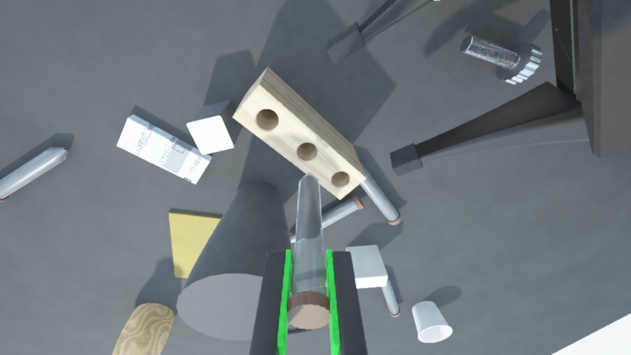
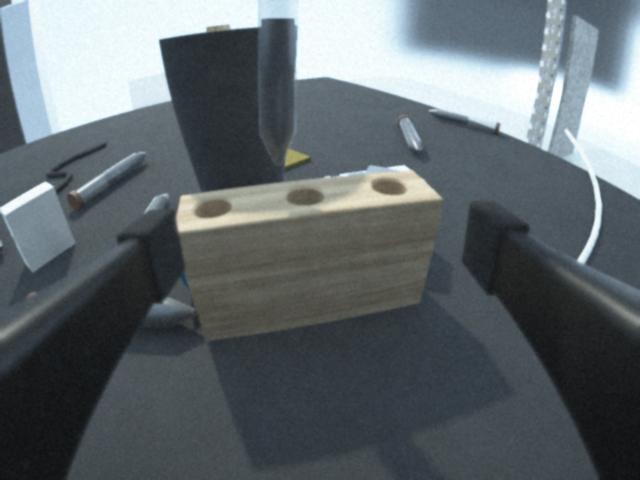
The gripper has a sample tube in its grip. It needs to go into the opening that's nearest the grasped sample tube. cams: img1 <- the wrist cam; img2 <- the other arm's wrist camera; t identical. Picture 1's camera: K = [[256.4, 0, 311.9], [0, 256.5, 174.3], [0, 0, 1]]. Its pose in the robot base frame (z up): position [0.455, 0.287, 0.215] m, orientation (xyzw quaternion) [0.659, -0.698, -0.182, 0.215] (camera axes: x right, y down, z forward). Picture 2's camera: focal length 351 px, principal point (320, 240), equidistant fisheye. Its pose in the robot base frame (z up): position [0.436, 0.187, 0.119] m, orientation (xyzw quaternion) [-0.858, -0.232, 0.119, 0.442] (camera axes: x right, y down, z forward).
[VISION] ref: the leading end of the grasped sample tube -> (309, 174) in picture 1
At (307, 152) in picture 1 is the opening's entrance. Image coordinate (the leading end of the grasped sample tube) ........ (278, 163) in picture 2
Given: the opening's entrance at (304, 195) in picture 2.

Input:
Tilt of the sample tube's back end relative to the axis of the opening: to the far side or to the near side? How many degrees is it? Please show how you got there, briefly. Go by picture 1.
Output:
Tip at (309, 174)
50 mm back along its center line: (309, 226)
If it were straight, that would be at (314, 226)
The difference has a component of 0.4 px to the near side
At about 1.42 px/mm, that's 0.4 / 1.42 = 0.3 mm
Its back end leans asin(0.3 / 50) = 0° that way
So: 0°
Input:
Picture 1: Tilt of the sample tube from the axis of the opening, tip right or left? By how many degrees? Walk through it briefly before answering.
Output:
Tip at (309, 174)
50 mm back along its center line: (309, 226)
If it were straight, that would be at (314, 226)
The difference has a component of 5.1 px left
At about 1.93 px/mm, that's 5.1 / 1.93 = 2.6 mm
Its back end leans asin(2.6 / 50) = 3° that way, so its tip points right
So: Right, 3°
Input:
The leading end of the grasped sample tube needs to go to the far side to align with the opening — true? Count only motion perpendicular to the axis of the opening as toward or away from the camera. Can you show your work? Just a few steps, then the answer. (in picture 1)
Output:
Picture 1: tip at (309, 174), opening at (307, 152)
Picture 2: tip at (278, 163), opening at (304, 195)
Let g be the gap along the axis, d the offset away from picture 1's camera, and s the offset to the right in picture 1
s ≈ 0.2 mm
In picture 1 it looks 14.9 mm out along the axis: 0.46 g + 0.89 d = 14.9
In picture 2 it looks 12.0 mm out along the axis: 0.88 g + 0.24 d - 0.4 s = 12.0
Solving: g = 10.7 mm, d = 11.2 mm
So: No
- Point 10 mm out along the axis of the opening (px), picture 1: (307, 159)
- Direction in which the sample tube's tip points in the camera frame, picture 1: [-0.01, -0.54, 0.84]
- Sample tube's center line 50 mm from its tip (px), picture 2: (277, 28)
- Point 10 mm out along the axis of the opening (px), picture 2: (304, 170)
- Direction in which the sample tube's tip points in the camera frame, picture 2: [-0.03, 0.84, 0.54]
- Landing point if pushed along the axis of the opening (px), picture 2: (279, 188)
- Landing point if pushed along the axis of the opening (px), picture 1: (308, 166)
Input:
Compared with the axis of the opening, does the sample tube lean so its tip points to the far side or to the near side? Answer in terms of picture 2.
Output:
Near side
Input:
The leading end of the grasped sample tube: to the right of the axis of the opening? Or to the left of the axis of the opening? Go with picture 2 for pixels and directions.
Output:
Left
